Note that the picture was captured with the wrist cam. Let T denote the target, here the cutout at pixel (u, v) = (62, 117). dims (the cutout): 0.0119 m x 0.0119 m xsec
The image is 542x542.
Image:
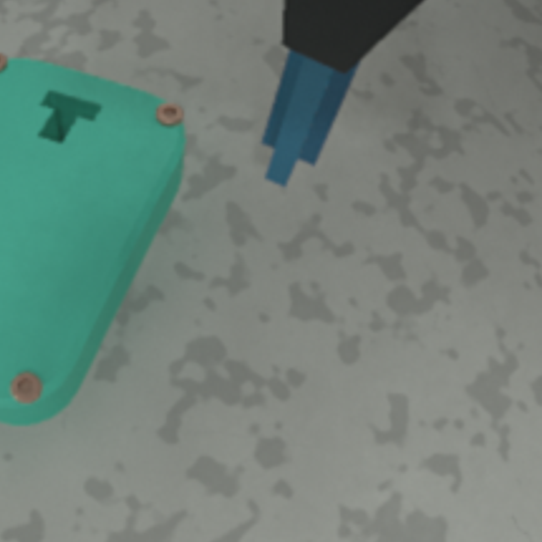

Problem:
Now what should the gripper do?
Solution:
Shift the held peg 42.3 mm to the left and 12.7 mm away from the viewer. Then push it straight in.
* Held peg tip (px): [284, 162]
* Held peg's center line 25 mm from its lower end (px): [315, 78]
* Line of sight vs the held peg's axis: 37°
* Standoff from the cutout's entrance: 7.8 mm
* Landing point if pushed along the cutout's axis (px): [277, 183]
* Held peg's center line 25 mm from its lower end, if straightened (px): [310, 81]
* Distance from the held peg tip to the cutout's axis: 44.1 mm
